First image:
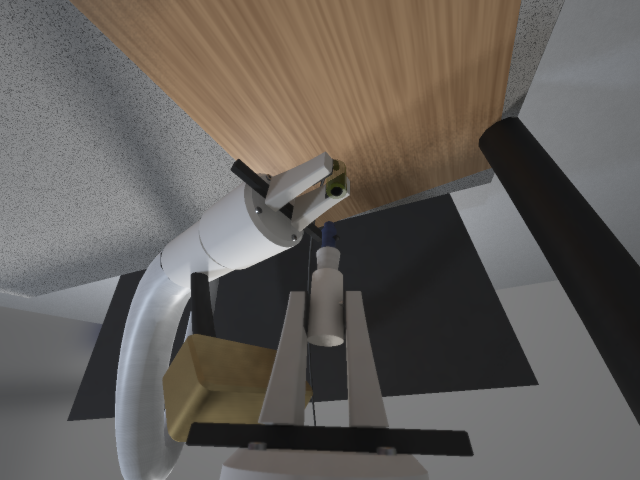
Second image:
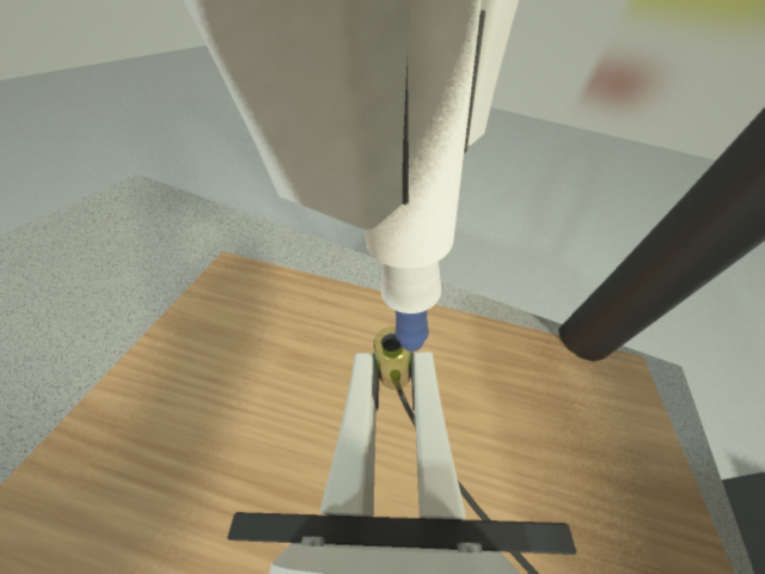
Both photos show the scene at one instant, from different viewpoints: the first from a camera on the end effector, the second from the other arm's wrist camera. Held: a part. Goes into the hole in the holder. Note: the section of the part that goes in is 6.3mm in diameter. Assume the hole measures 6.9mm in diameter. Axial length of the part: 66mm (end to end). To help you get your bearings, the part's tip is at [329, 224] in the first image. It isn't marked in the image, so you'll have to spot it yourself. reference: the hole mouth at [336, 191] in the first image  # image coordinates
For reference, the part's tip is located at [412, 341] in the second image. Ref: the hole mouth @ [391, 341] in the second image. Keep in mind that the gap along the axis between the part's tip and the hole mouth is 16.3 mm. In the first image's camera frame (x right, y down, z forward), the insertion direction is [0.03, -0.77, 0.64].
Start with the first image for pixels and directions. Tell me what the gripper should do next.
Shift the part 4 mm right and 11 mm closer to the camera. Then slide it straight in.
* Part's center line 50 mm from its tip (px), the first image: [326, 305]
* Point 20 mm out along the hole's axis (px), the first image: [337, 215]
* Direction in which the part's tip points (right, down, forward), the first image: [0.05, -0.77, 0.64]
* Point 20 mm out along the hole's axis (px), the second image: [387, 303]
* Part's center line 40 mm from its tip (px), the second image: [408, 212]
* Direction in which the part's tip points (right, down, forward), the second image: [0.09, 0.66, 0.74]
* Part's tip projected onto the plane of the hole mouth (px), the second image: [412, 370]
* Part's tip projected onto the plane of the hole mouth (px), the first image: [329, 205]
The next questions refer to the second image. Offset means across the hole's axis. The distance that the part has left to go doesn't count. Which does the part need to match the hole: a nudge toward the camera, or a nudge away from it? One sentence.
It needs a nudge away from the camera.
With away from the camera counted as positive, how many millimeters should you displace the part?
10 mm
